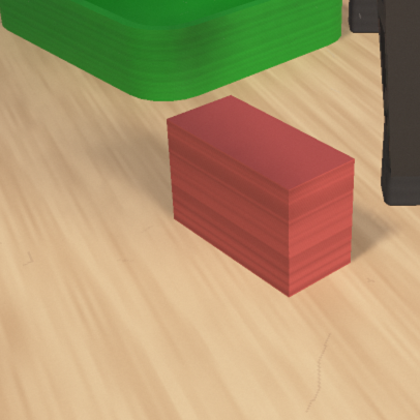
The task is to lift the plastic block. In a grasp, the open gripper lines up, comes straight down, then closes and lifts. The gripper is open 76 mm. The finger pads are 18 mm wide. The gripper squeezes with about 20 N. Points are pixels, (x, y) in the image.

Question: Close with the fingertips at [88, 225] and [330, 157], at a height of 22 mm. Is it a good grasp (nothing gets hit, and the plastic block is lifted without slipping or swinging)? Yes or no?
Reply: Yes
